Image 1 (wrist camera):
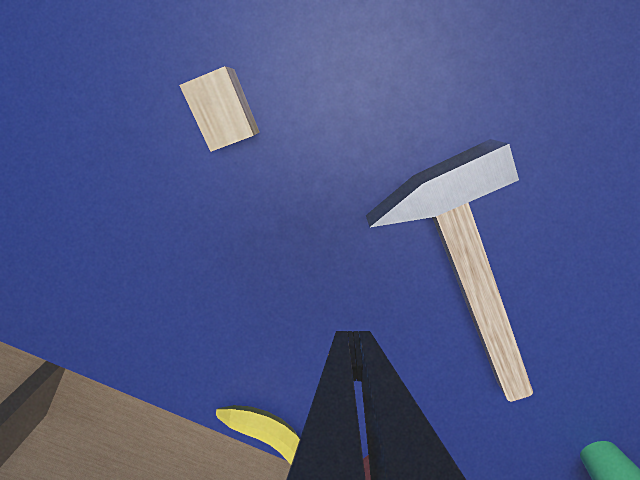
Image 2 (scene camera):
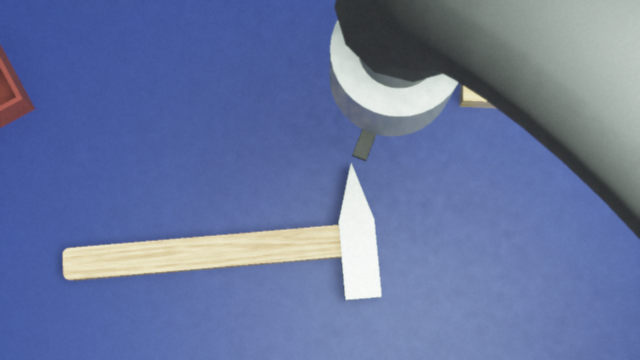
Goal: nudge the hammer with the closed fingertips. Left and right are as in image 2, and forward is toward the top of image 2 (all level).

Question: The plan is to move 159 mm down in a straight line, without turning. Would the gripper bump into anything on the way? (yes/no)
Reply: no
